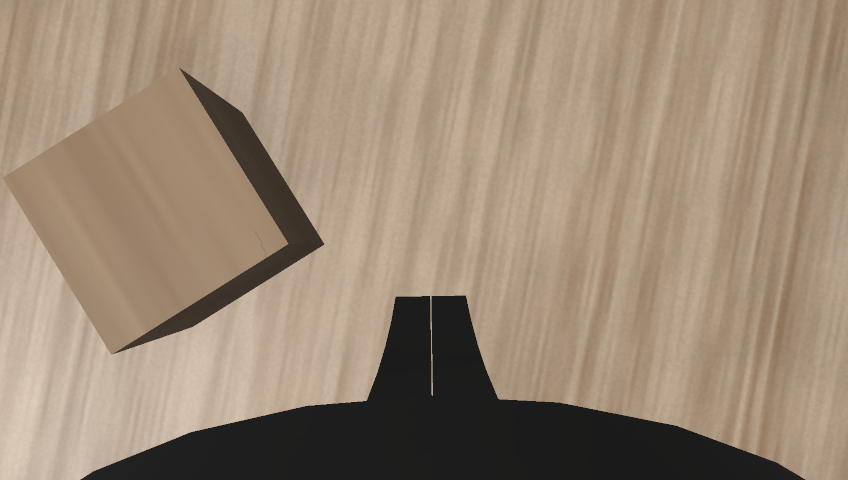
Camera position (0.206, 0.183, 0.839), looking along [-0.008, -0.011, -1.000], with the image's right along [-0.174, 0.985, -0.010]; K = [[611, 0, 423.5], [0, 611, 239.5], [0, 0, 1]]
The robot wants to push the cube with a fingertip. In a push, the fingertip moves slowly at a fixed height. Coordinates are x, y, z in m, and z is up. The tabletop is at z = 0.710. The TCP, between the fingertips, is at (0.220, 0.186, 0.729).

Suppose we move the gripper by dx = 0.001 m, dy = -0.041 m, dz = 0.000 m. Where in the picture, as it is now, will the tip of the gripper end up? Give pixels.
(206, 285)

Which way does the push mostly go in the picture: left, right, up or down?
left

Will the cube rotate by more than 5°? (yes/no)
yes
